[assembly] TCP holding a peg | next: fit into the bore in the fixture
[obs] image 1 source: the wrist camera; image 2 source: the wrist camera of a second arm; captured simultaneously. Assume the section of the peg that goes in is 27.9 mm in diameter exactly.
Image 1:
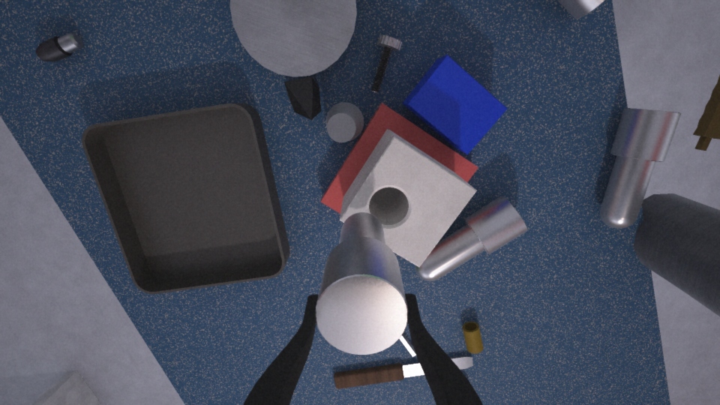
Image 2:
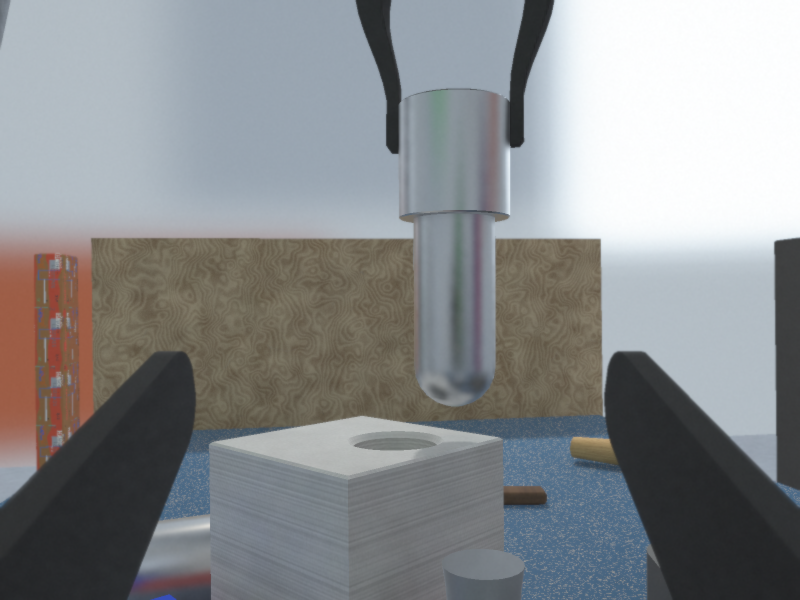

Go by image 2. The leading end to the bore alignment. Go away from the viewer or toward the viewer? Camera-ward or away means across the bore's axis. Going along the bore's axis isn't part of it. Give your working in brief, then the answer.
Image 2: leading end at (454, 405), bore at (395, 440)
Image 1: leading end at (362, 226), bore at (389, 207)
Let g be the gap along the axis, d the offset away from image 2's camera, and s the offset to the right in image 2
s ≈ 20.3 mm
In image 2 it looks 11.5 mm out along the axis: 0.98 g + 0.2 d - 0.01 s = 11.5
In image 1 it looks 8.0 mm out along the axis: 0.31 g + 0.95 d - 0.09 s = 8.0
Solving: g = 10.5 mm, d = 6.9 mm
Final answer: Toward
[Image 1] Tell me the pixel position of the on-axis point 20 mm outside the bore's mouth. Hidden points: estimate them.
(391, 216)
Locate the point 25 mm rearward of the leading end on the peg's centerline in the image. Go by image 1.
(362, 240)
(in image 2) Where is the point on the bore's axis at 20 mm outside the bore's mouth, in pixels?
(394, 380)
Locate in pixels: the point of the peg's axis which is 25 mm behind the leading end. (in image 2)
(454, 332)
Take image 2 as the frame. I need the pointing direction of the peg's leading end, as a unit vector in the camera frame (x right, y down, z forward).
[0.00, 1.00, -0.01]
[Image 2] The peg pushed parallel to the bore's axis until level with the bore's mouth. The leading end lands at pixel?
(455, 435)
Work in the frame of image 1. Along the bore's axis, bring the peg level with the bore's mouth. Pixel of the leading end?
(362, 221)
